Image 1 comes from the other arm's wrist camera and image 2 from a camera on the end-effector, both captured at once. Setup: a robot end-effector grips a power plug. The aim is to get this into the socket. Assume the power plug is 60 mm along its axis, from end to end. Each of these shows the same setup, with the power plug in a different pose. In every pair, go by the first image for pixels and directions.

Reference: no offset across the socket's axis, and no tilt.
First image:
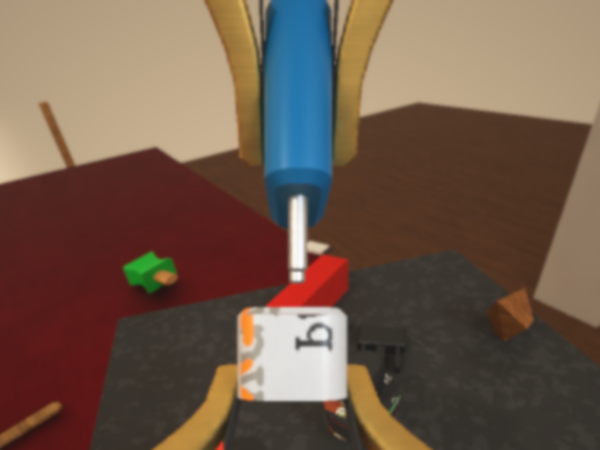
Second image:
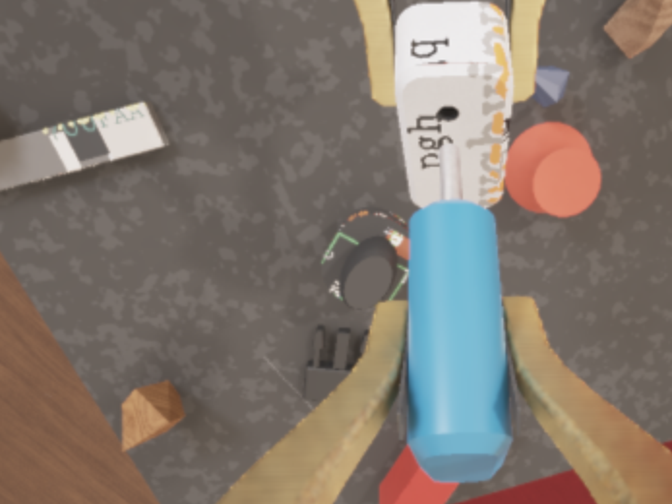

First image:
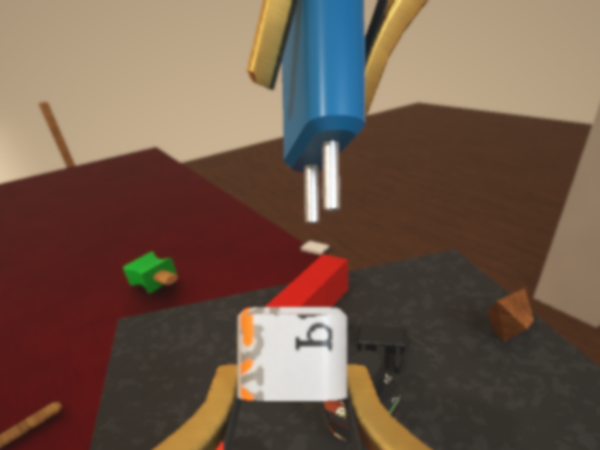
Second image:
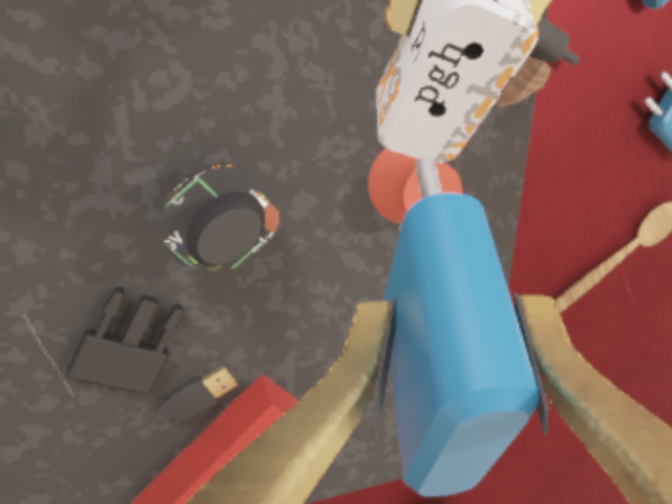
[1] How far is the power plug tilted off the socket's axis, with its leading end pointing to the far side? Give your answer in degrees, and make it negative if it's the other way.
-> 7.2
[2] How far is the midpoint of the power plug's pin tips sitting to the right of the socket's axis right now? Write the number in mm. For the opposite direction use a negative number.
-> 6.5
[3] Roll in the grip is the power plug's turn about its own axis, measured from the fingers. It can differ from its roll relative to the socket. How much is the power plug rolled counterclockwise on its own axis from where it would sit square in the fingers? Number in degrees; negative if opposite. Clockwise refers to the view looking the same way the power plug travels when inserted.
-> -15.8
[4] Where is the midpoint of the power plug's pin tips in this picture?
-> (321, 217)
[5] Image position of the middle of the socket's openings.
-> (297, 314)
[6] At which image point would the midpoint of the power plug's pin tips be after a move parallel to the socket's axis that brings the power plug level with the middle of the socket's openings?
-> (321, 317)

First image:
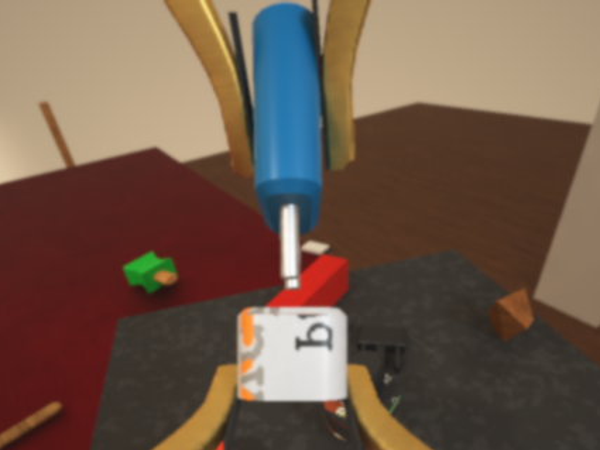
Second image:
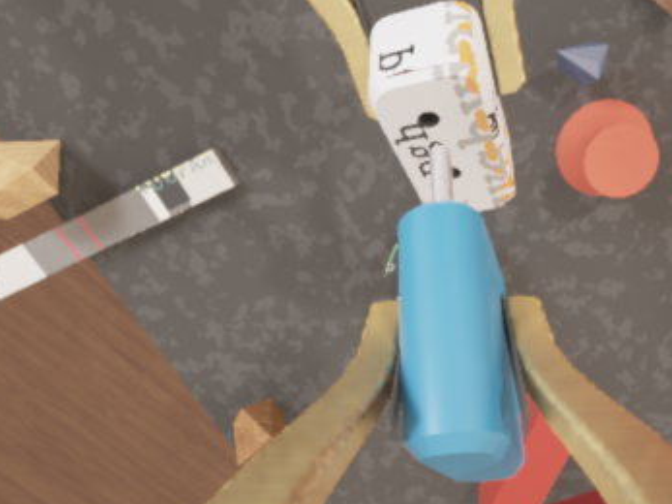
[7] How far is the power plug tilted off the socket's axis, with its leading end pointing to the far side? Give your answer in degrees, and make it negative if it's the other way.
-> 0.0
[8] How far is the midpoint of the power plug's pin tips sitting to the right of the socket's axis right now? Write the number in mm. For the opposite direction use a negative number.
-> -1.5
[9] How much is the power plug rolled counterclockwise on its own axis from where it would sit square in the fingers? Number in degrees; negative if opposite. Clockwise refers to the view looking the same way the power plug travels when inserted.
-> 11.6
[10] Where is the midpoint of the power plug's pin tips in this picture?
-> (291, 284)
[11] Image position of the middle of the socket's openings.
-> (297, 314)
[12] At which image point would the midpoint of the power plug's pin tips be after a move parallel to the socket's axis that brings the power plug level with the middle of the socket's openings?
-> (291, 314)

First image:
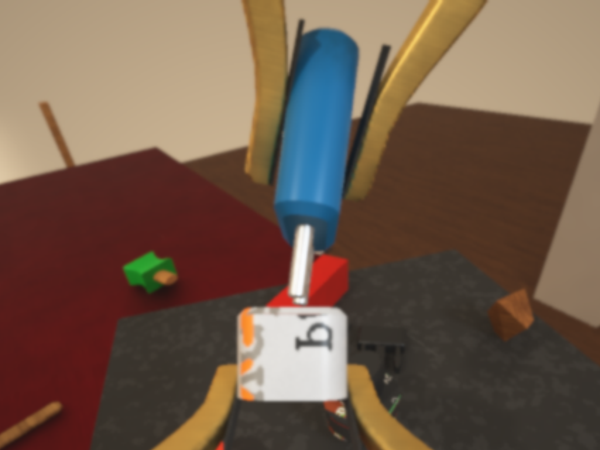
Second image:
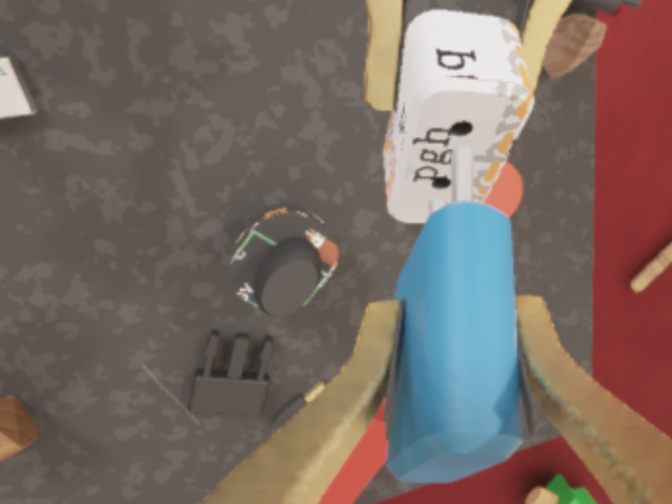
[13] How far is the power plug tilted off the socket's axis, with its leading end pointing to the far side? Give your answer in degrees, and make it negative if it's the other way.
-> 0.3
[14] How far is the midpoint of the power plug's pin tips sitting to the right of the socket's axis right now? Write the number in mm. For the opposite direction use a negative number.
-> 0.2
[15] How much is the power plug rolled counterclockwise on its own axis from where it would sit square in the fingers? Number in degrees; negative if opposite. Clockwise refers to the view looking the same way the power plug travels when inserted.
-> -18.0
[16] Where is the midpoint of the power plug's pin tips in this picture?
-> (298, 301)
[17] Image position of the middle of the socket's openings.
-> (297, 314)
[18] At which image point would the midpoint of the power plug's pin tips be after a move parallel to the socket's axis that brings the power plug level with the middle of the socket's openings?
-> (298, 314)
